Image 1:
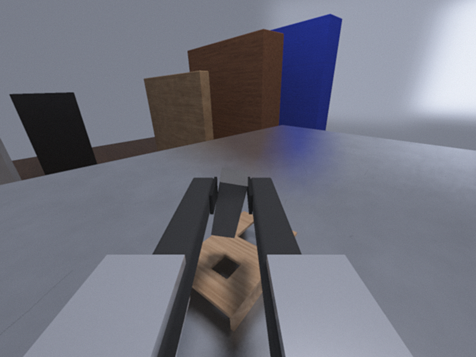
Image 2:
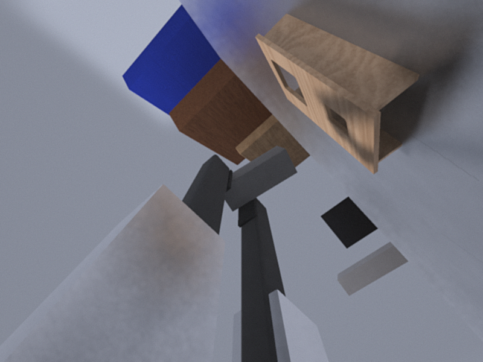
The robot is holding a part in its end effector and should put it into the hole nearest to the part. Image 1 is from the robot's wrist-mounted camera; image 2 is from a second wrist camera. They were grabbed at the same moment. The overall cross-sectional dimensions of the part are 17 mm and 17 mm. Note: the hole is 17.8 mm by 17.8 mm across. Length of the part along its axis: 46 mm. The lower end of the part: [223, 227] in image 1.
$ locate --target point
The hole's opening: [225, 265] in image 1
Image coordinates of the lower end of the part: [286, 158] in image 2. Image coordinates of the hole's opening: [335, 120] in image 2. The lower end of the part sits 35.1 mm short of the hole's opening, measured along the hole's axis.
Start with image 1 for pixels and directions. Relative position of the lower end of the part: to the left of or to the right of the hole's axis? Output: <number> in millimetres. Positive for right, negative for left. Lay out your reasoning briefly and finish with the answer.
Tip at [223, 227], hole at [225, 265]
Gap along the axis ≈ 35.1 mm
Pushed straight in, it lands at [226, 263]
Its miss has a component of 0.4 px right
Scale that way ≈ 1.25 px/mm
Offset = 0.4 / 1.25 = 0.3 mm
=> 0.3

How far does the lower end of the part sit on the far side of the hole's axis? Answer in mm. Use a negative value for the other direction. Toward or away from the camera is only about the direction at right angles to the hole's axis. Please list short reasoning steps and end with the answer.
Image 1: tip at [223, 227], hole at [225, 265]
Image 2: tip at [286, 158], hole at [335, 120]
Let g be the gap along the axis, d the offset away from image 1's camera, and s the offset to the right in image 1
s ≈ 0.3 mm
In image 1 it looks 25.7 mm out along the axis: 0.68 g + 0.73 d = 25.7
In image 2 it looks 34.4 mm out along the axis: 0.96 g + 0.26 d - 0.07 s = 34.4
Solving: g = 35.2 mm, d = 2.4 mm
=> 2.4

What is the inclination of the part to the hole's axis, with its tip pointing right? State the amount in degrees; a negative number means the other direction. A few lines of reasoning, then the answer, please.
Tip at [223, 227]
30 mm back along its center line: [230, 196]
If it were straight, that would be at [221, 191]
The difference has a component of 8.5 px right
At about 1.5 px/mm, that's 8.5 / 1.5 = 5.7 mm
Its back end leans asin(5.7 / 30) = 11° that way, so its tip points left
=> -11

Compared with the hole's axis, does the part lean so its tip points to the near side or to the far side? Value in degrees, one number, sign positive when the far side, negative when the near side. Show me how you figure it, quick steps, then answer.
Tip at [223, 227]
30 mm back along its center line: [230, 196]
If it were straight, that would be at [221, 191]
The difference has a component of 3.7 px to the near side
At about 0.71 px/mm, that's 3.7 / 0.71 = 5.2 mm
Its back end leans asin(5.2 / 30) = 10° that way, so its tip points to the far side
=> 10
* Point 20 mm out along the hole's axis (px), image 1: [224, 246]
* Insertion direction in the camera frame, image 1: [0.02, 0.91, 0.41]
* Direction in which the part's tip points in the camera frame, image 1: [-0.18, 0.83, 0.53]
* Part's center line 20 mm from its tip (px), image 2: [259, 175]
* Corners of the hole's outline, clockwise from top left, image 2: [322, 103], [345, 120], [348, 136], [328, 120]
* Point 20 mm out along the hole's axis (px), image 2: [307, 143]
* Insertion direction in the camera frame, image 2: [0.75, -0.63, -0.22]
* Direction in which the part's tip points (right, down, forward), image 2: [0.85, -0.52, -0.02]
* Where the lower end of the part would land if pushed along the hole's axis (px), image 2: [333, 119]

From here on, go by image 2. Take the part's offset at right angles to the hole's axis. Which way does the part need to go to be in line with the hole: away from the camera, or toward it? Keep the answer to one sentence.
It needs to go toward the camera.

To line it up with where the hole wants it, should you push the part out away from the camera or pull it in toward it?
Pull in

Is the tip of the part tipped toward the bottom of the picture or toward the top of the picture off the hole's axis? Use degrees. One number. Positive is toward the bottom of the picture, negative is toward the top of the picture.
8
